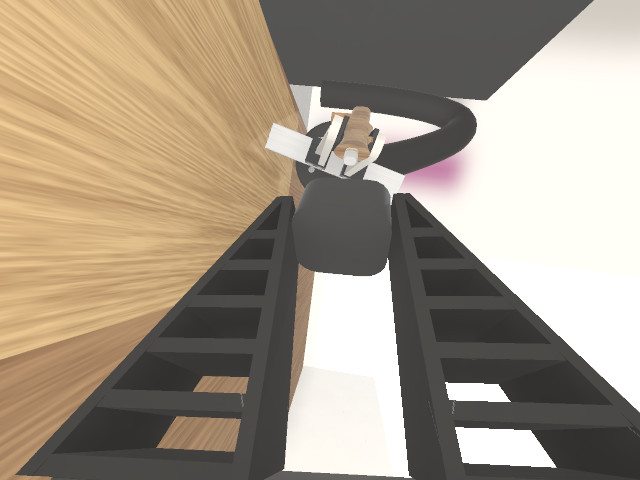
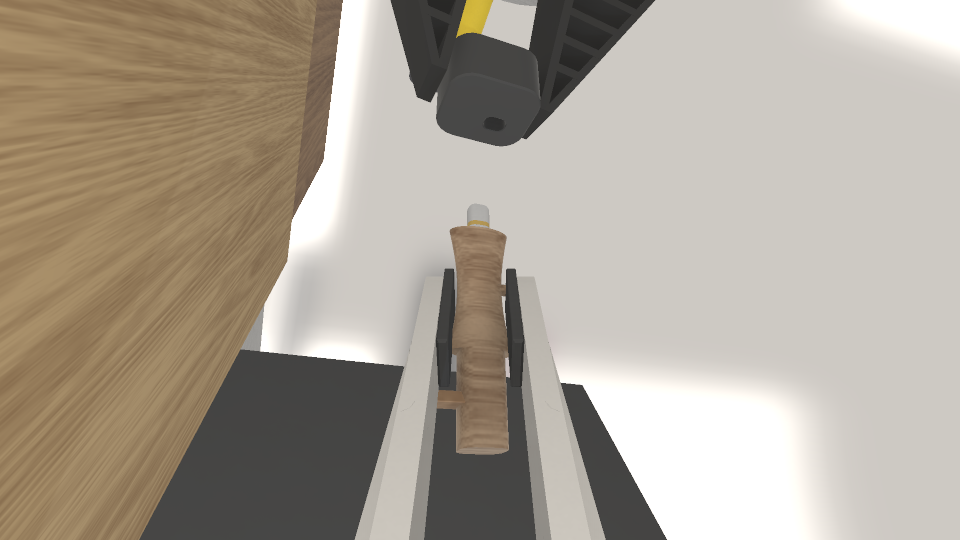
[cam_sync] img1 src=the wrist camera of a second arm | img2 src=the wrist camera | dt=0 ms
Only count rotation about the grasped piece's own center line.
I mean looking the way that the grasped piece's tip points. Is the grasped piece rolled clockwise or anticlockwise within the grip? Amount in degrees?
Clockwise, 18 degrees

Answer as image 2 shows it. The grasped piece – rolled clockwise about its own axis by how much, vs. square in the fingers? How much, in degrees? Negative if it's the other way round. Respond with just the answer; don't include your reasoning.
+18
